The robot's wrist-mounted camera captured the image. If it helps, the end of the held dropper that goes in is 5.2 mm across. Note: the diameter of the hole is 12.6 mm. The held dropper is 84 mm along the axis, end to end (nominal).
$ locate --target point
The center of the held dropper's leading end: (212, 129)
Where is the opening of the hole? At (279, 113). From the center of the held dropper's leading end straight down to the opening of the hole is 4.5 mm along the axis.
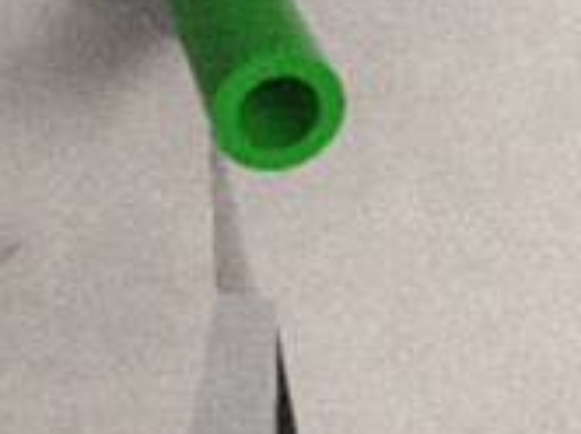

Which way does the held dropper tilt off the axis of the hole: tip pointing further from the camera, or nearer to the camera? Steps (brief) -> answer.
If it were straight, the held dropper would be seen about 33° from end-on
It's seen about 29° from end-on
Its tail end leans 33 - 29 = 4° nearer to the camera, so its tip points further from the camera
Final answer: further
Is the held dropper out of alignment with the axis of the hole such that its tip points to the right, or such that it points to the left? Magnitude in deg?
right, 5°
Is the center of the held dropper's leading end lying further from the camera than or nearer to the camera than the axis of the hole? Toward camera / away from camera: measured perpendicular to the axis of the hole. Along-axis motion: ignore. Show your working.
Tip at (212, 129), hole at (279, 113)
Gap along the axis ≈ 4.5 mm
Pushed straight in, it lands at (206, 113)
Its miss has a component of 27.3 px nearer to the camera
Scale that way ≈ 5.86 px/mm
Offset = 27.3 / 5.86 = 4.7 mm
Final answer: nearer
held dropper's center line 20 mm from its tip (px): (224, 208)
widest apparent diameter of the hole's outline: 87 px
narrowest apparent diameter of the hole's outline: 72 px
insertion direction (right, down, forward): [-0.27, -0.49, 0.83]
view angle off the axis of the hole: 34°
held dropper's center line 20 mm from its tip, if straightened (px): (241, 213)
